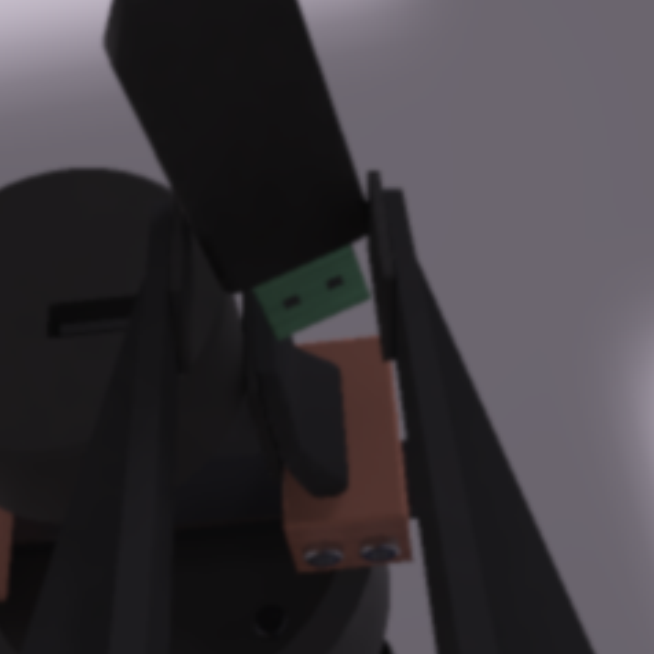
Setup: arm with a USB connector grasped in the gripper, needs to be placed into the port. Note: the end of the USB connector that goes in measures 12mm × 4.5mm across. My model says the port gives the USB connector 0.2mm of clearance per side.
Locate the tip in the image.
(318,307)
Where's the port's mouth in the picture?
(98,315)
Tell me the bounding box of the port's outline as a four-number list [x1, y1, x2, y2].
[46, 293, 149, 338]
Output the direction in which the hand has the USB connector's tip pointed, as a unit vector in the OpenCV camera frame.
[0.25, 0.65, 0.72]
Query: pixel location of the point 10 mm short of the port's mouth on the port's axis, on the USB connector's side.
(77,270)
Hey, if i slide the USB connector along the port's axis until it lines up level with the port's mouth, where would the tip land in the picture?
(320,313)
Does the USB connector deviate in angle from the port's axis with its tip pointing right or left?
right
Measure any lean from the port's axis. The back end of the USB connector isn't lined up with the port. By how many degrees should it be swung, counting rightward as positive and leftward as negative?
+6°
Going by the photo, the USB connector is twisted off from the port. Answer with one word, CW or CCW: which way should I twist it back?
CW
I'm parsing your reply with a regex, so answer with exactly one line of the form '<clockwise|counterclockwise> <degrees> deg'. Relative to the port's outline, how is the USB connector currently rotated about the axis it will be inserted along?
counterclockwise 18 deg
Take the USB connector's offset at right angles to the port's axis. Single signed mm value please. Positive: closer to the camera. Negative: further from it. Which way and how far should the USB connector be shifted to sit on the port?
-10
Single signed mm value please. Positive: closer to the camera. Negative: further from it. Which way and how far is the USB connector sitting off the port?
10
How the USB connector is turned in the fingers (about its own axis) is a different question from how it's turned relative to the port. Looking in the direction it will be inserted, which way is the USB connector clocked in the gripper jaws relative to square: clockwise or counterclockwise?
Counterclockwise
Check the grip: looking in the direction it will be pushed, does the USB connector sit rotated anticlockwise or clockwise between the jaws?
It sits rotated anticlockwise between the jaws.
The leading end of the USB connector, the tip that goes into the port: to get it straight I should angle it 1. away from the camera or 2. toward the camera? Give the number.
1
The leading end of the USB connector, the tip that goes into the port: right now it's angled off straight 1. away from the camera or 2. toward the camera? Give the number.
2
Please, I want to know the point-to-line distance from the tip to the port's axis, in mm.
27
